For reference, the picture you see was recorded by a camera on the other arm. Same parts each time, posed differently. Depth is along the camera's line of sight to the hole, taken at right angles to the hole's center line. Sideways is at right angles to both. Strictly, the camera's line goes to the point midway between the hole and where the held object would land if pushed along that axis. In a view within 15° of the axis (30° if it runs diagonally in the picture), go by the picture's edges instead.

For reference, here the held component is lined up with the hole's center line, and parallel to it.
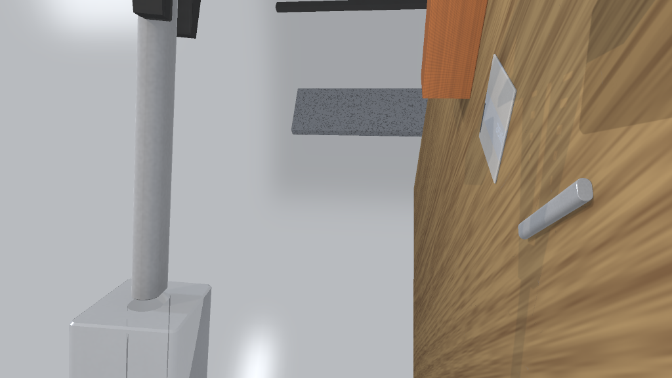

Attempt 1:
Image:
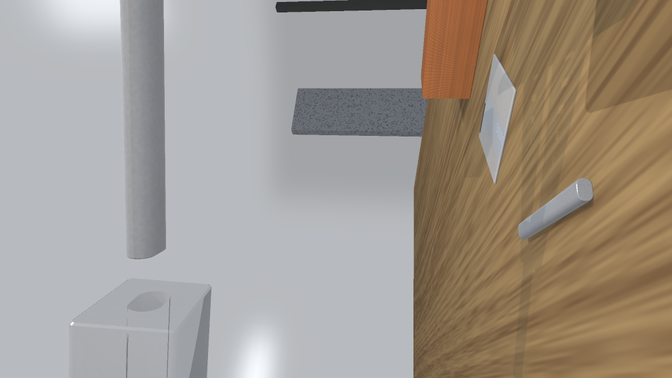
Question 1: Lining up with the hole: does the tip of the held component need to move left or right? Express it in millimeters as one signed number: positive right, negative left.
0.8
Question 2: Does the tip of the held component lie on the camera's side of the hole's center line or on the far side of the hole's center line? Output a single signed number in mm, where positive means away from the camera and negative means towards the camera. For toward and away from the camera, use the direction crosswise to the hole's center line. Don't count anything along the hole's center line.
-1.9
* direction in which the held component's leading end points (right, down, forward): [-0.05, 0.99, 0.14]

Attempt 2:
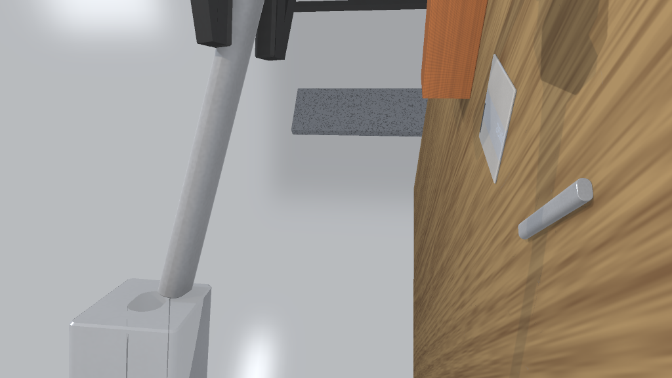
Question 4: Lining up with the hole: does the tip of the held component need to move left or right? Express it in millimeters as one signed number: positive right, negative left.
-4.9
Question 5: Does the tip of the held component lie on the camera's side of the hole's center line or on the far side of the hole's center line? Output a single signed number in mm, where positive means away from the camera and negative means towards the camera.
3.3
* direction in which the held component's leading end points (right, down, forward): [-0.28, 0.95, 0.13]

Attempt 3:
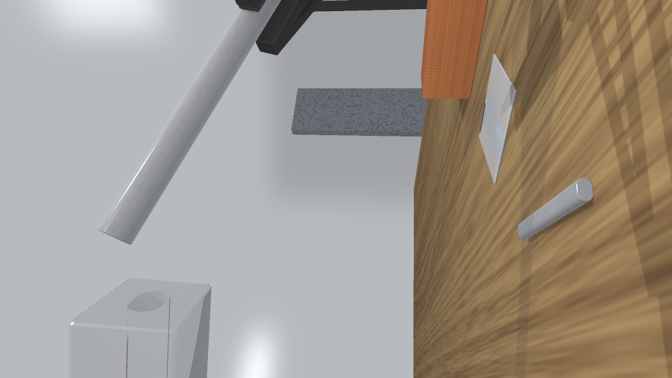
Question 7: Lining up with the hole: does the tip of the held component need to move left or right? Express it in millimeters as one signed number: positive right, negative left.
6.3
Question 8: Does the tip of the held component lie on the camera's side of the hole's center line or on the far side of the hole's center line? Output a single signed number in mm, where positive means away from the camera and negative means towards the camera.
-5.6
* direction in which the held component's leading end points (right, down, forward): [-0.40, 0.86, -0.31]

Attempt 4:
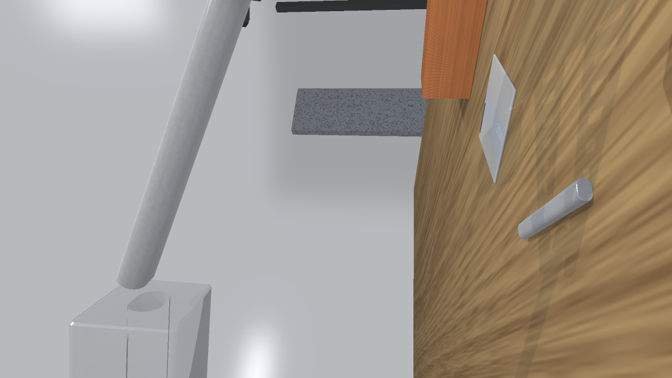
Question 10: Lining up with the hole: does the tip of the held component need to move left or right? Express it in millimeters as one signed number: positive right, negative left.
2.6
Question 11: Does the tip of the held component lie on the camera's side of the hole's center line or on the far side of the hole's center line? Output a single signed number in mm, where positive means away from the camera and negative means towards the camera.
-3.8
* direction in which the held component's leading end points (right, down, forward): [-0.39, 0.89, 0.21]
